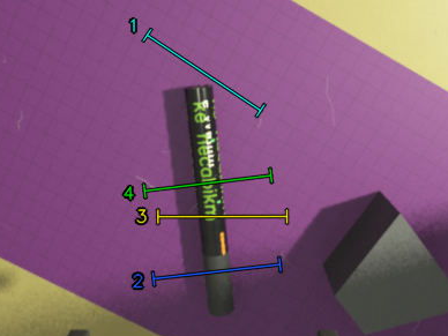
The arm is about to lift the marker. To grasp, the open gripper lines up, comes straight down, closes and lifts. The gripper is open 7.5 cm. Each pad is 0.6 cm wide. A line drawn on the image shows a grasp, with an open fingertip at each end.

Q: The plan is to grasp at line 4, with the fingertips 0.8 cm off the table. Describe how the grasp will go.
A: It's held firmly, and lifts cleanly.
